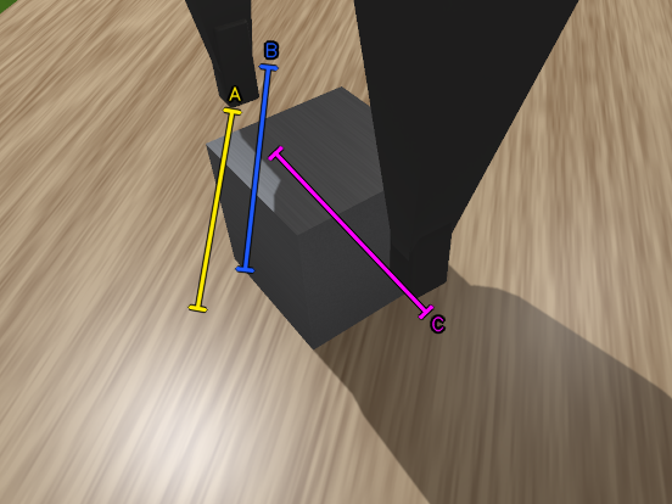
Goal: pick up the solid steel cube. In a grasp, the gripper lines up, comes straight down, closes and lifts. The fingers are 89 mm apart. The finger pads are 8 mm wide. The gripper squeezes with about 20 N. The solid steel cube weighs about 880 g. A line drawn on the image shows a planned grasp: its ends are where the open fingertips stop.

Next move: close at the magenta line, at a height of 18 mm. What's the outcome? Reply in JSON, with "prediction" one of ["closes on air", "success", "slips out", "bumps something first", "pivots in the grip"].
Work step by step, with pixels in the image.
Open fingertips: (275, 153) and (426, 312)
Way in: clear.
The fingers overlap it by 31 mm from their tips.
Width at the pads: 48 mm
Once gripped, the pads press on it head-on.
Weight: about 880 g
Center of mass: (327, 214), 5 mm horizontally from the middle of where it's gripped
The pads can hold that.
Answer: {"prediction": "success"}
